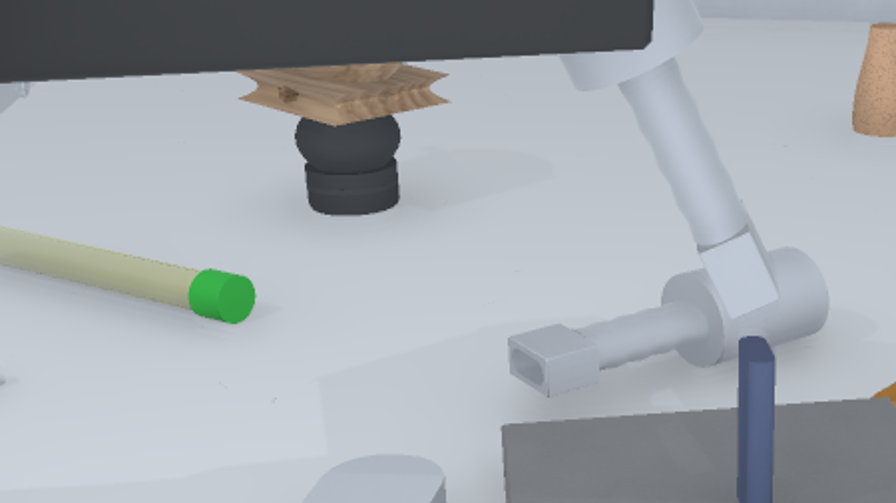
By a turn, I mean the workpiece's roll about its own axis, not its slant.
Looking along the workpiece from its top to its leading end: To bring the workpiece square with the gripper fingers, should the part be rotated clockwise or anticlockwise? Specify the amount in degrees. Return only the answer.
Anticlockwise, 12.9°
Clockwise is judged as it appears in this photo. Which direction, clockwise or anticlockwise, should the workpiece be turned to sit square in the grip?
Anticlockwise
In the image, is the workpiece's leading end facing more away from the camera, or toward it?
Away
